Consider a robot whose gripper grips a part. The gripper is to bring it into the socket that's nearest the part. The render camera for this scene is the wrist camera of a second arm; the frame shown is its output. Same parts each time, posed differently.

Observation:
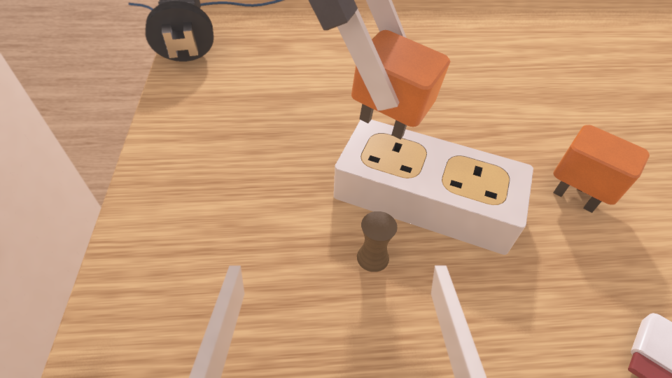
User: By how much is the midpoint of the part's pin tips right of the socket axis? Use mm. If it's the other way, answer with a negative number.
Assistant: -7.8

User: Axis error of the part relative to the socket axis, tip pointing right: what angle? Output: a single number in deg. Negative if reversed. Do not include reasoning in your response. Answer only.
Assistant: -4

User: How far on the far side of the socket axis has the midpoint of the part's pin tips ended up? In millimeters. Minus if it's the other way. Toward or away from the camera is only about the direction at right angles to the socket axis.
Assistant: -1.9

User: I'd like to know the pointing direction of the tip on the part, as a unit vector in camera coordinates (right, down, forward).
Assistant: [-0.09, 0.57, 0.82]

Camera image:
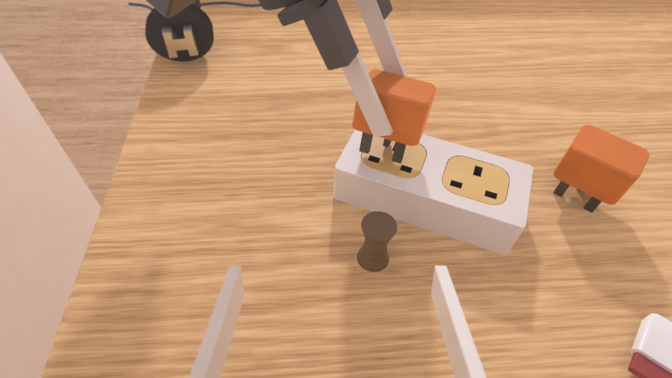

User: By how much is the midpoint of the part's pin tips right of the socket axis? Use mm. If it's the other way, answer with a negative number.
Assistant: -7.1

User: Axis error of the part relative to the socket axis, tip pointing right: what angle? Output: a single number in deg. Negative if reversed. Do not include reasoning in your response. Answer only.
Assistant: -3

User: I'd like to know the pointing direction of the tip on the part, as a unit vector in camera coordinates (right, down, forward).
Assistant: [-0.12, 0.77, 0.62]

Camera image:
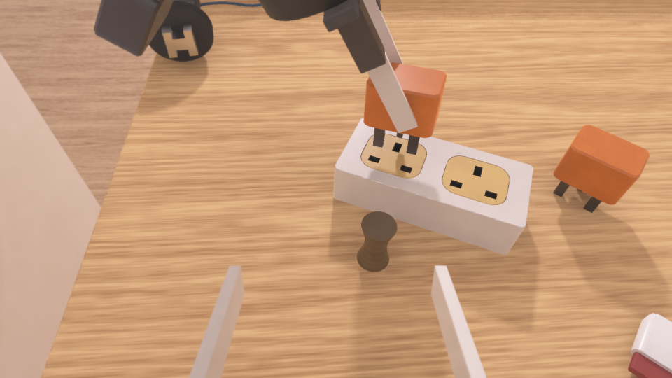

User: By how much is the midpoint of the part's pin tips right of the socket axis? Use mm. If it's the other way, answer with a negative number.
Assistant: 0.8

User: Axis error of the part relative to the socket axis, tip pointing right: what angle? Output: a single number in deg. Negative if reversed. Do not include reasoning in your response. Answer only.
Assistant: 2

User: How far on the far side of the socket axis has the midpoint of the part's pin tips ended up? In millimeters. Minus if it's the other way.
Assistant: 3.8

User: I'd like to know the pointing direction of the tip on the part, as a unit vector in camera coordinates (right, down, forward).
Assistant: [-0.02, 0.72, 0.69]

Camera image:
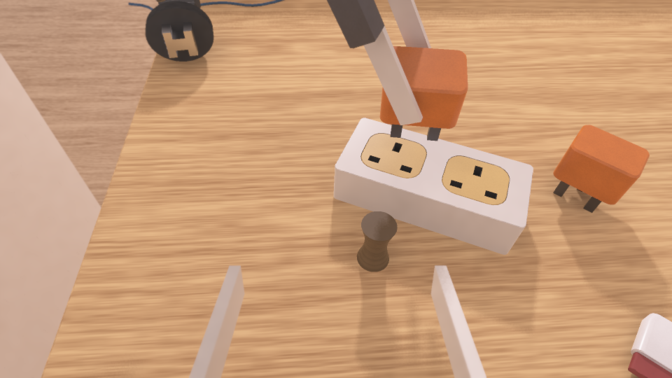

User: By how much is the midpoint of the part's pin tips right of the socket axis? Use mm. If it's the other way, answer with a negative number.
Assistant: 8.6

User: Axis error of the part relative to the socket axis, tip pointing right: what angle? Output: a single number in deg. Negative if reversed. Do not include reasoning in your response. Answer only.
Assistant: 1

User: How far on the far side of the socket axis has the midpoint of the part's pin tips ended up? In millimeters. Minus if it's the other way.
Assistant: -0.2

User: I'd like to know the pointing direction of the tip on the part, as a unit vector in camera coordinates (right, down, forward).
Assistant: [0.02, 0.52, 0.86]

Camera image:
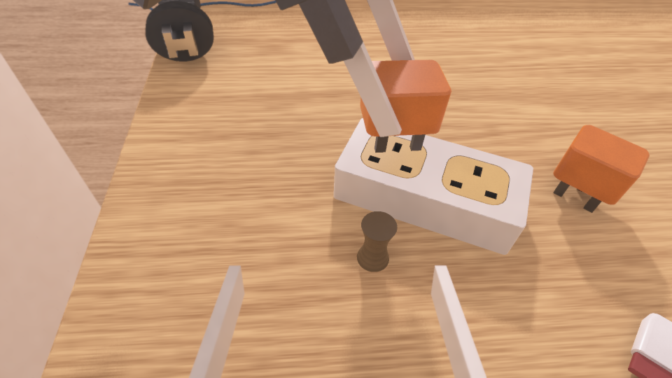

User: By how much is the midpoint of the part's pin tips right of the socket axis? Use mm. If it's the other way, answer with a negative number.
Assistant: -1.7

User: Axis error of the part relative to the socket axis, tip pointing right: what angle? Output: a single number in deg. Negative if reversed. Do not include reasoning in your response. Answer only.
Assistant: -1

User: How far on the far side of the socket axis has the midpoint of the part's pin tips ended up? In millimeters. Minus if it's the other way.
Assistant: -8.0

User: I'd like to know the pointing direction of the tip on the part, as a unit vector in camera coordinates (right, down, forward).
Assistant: [-0.05, 0.65, 0.76]

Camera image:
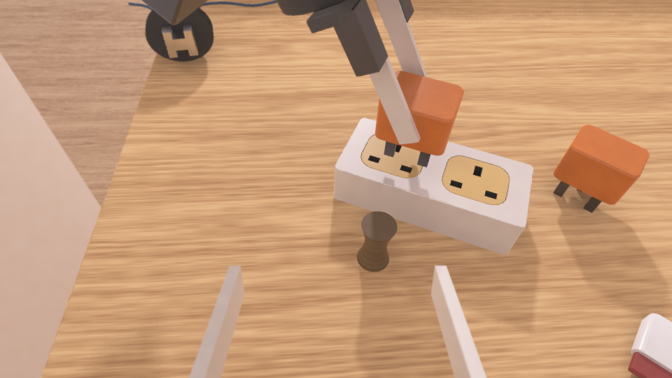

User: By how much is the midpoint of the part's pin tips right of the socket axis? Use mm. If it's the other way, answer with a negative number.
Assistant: 9.3

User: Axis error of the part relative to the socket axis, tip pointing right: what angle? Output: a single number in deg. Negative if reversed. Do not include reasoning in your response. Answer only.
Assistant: 0

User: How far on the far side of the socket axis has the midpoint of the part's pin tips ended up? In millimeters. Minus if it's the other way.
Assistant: -1.6

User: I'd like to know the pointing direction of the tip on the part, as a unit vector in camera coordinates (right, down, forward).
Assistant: [-0.01, 0.59, 0.81]

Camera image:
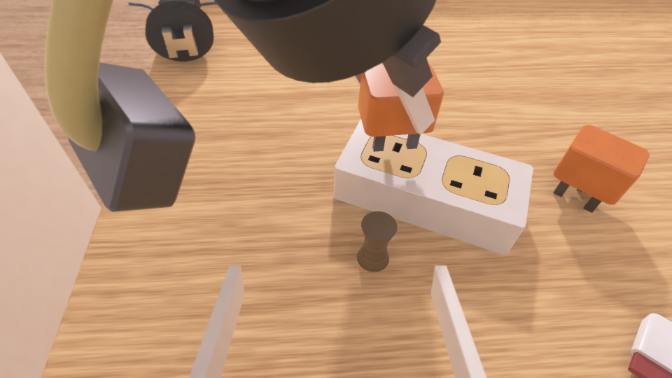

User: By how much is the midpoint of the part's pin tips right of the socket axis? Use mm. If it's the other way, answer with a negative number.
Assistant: -3.8

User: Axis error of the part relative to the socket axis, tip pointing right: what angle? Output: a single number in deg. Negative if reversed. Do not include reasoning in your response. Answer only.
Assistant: 0

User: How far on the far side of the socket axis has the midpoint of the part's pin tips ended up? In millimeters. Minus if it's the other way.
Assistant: 2.3

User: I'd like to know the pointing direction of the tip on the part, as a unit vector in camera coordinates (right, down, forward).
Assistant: [-0.04, 0.64, 0.77]
